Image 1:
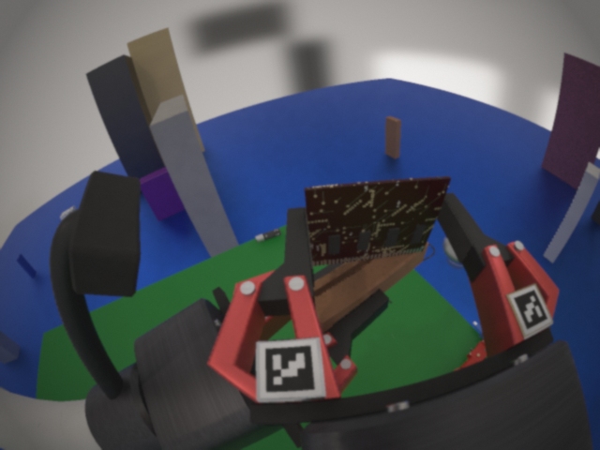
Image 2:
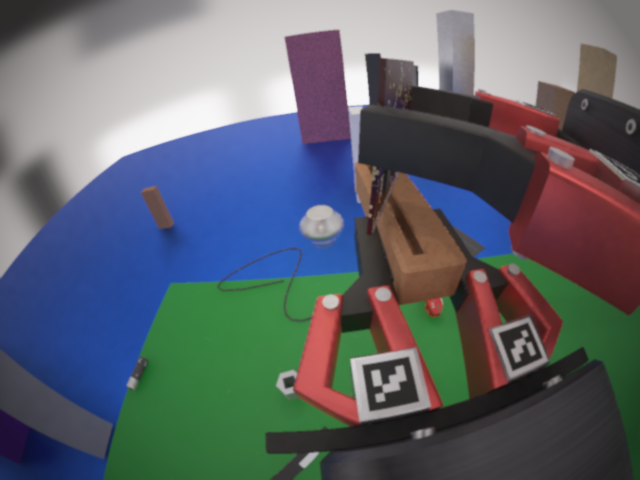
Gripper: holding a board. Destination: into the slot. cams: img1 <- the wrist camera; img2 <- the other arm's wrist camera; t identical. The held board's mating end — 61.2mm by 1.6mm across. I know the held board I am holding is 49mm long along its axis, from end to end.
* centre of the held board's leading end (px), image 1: (369, 258)
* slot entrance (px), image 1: (364, 261)
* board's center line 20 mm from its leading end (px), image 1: (375, 232)
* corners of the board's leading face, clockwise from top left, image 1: (313, 263), (420, 249), (421, 251), (313, 266)
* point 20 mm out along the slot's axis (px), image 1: (366, 235)
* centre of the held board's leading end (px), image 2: (389, 190)
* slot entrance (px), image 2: (390, 197)
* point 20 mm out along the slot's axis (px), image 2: (392, 148)
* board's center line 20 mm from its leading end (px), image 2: (395, 141)
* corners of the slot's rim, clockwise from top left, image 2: (367, 165), (374, 164), (425, 252), (414, 253)
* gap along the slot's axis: 1.3 mm
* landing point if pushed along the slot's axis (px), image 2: (389, 193)
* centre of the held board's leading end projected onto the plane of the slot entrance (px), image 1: (369, 259)

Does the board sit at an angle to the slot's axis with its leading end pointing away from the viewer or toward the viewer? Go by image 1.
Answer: away

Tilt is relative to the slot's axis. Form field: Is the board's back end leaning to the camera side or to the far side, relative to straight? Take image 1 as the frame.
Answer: The back end leans 3.1° to the camera side.

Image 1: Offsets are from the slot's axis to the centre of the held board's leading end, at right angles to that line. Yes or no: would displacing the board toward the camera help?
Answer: Yes

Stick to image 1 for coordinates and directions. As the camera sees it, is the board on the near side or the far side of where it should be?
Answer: the far side

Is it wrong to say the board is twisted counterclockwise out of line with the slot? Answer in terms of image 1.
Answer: Yes

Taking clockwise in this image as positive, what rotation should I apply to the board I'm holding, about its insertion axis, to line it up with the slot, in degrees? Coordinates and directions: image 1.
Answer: -28.4°

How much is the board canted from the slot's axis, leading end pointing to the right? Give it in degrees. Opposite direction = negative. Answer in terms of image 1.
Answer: -3.2

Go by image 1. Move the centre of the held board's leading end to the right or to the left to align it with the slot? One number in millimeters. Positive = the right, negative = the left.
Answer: -2.7

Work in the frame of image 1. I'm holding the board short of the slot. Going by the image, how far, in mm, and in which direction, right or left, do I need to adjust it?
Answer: 2.7 mm, left

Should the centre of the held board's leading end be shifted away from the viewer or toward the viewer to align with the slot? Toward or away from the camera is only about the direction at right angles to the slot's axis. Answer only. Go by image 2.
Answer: toward

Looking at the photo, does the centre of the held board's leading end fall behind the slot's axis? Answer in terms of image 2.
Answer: yes
